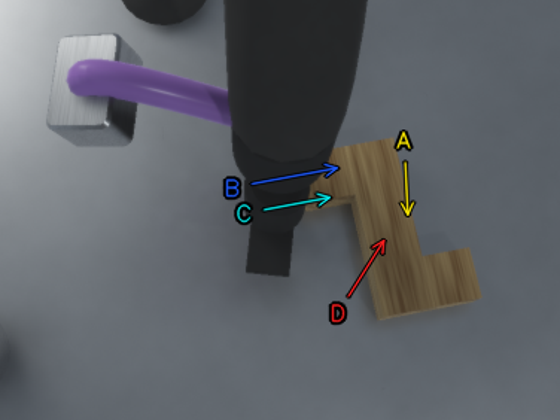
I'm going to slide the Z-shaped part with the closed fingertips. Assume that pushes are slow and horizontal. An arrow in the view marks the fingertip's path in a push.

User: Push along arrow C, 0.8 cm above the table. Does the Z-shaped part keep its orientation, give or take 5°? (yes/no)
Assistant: no
